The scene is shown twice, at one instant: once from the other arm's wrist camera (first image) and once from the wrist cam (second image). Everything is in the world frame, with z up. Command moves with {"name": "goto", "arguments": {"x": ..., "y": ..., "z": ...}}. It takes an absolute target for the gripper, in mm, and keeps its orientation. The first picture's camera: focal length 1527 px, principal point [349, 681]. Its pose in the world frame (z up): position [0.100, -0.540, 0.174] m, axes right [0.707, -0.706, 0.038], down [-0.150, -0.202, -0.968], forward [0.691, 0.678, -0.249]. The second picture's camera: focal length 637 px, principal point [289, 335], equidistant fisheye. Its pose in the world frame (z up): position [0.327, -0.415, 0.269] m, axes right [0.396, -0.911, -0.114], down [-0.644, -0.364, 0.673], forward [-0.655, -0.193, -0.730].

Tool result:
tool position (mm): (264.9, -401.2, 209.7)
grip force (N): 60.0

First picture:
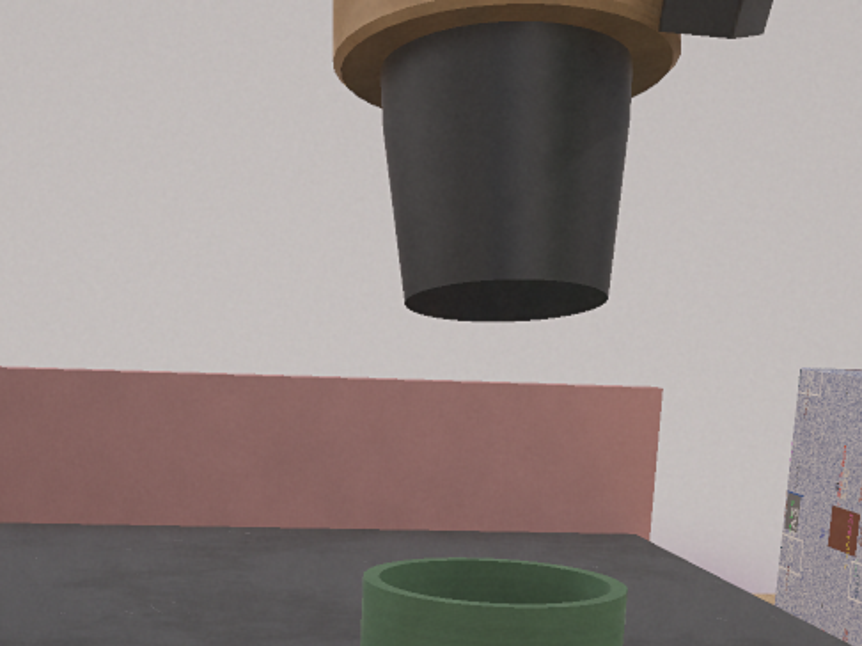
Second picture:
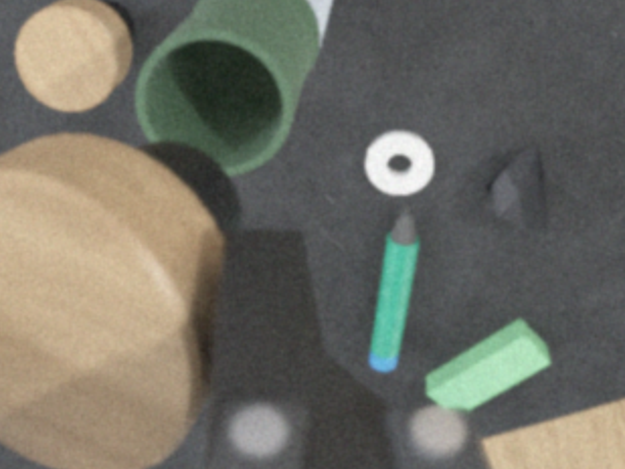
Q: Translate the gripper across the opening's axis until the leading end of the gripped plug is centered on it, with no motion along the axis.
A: {"name": "goto", "arguments": {"x": 269.3, "y": -398.7, "z": 209.7}}
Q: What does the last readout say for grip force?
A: 60.0 N
